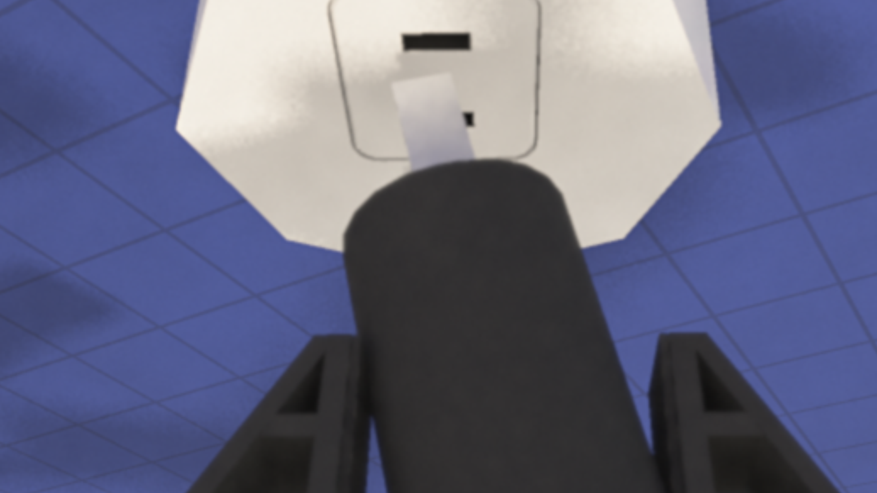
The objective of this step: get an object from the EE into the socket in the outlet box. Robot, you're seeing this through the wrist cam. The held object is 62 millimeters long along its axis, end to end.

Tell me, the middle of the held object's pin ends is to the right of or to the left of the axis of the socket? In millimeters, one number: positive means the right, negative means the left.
-1.4
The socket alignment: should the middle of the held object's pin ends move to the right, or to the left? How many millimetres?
Right, 1.4 mm
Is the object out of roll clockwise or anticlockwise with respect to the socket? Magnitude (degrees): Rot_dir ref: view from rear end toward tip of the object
0°
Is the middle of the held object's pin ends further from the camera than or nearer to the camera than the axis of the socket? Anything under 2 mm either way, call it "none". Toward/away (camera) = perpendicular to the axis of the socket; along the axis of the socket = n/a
none
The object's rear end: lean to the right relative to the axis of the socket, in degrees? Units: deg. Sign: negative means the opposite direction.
+12
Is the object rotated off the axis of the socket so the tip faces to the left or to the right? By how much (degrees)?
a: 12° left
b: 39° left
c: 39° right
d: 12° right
a
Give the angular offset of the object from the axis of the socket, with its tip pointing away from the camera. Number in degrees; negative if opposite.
+7
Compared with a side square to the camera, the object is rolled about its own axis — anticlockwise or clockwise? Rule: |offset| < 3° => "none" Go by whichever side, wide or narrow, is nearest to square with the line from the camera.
Clockwise
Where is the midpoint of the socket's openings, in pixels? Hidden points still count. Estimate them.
(439, 82)
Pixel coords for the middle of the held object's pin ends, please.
(425, 124)
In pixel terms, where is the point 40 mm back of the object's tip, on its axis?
(505, 427)
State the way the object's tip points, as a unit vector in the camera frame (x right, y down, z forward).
[-0.21, -0.80, 0.56]
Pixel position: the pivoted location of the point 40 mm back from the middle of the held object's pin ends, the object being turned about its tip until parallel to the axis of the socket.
(410, 456)
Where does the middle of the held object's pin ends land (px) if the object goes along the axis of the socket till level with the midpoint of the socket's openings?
(427, 83)
